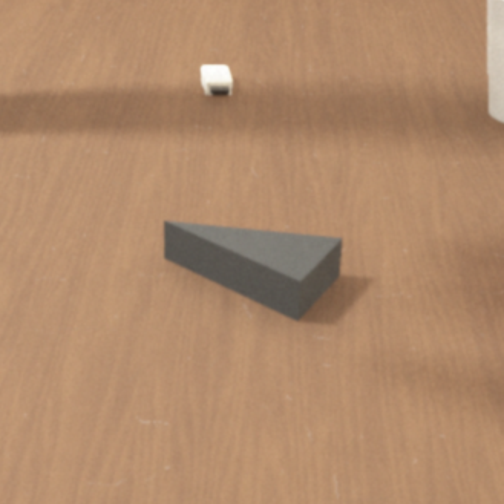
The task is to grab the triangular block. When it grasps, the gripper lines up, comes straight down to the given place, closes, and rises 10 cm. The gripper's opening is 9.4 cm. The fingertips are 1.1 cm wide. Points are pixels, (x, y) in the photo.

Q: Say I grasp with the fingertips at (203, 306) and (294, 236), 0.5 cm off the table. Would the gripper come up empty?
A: No
